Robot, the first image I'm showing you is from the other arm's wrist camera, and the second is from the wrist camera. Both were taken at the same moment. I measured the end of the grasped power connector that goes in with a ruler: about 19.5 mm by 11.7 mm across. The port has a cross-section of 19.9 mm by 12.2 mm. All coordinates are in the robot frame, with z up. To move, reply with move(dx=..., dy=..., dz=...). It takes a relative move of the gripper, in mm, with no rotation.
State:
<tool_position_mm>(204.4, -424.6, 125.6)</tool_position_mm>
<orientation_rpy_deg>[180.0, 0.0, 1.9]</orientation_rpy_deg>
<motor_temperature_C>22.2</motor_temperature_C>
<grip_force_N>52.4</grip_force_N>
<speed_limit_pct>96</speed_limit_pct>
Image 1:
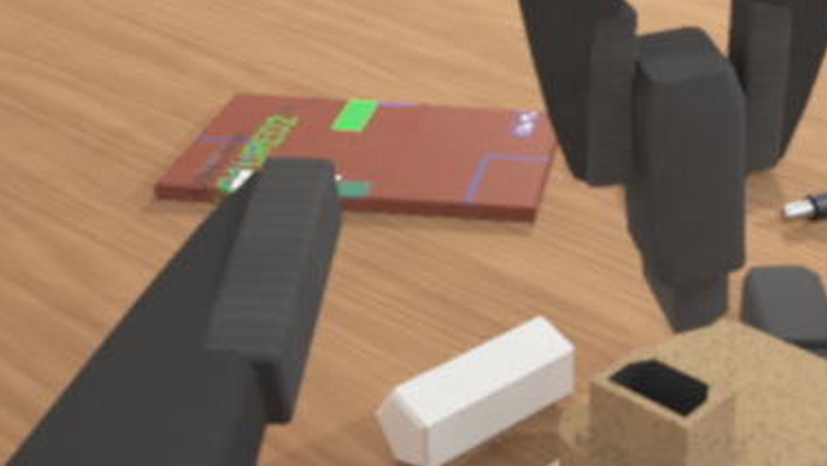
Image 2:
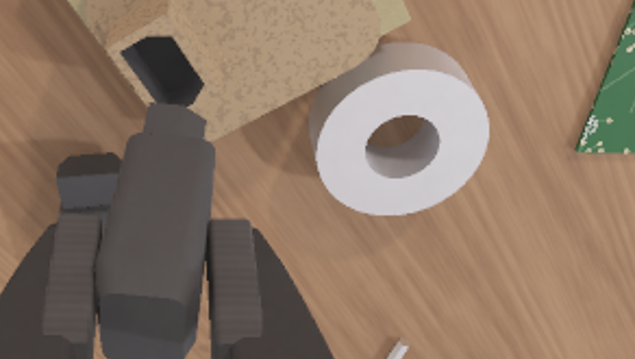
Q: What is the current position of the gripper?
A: (204.4, -424.6, 125.6)
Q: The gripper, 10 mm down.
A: move(dx=0.0, dy=0.0, dz=-10.0)
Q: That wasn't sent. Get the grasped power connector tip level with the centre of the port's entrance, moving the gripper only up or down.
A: move(dx=0.0, dy=0.0, dz=-22.5)
